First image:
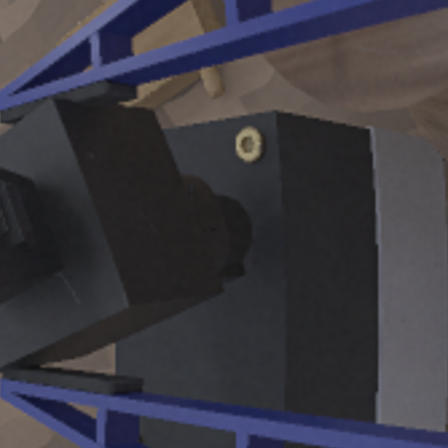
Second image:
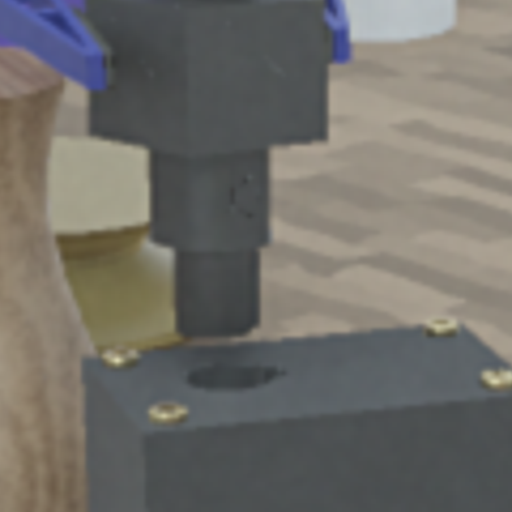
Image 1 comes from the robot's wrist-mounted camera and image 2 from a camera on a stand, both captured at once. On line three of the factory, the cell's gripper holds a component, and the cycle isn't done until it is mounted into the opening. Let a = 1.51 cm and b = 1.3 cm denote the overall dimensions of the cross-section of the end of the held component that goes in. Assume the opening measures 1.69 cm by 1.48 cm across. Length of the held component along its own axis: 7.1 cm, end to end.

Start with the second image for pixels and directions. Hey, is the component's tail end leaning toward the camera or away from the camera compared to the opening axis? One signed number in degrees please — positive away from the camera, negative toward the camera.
6
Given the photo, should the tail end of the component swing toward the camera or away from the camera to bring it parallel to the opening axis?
Toward
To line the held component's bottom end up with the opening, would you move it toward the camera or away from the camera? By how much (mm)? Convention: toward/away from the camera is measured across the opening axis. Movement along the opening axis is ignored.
Toward, 7.5 mm
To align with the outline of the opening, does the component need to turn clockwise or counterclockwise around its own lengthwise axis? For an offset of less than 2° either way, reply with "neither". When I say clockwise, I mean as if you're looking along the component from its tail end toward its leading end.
Clockwise
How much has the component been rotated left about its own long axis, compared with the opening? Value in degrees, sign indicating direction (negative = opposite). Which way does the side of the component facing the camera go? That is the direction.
-21
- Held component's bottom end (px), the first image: (222, 232)
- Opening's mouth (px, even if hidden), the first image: (205, 235)
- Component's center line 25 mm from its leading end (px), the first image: (144, 236)
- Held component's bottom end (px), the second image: (213, 332)
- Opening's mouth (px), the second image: (227, 376)
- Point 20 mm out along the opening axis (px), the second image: (224, 258)
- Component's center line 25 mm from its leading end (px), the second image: (209, 181)
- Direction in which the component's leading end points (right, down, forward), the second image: [-0.01, 0.94, 0.35]
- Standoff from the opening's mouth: 5.2 mm
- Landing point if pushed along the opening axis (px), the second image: (214, 362)
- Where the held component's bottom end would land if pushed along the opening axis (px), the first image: (239, 232)
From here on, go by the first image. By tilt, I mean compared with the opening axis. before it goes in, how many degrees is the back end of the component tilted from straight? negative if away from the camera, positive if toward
+6°
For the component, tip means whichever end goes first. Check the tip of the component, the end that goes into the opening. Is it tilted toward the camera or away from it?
Away from it
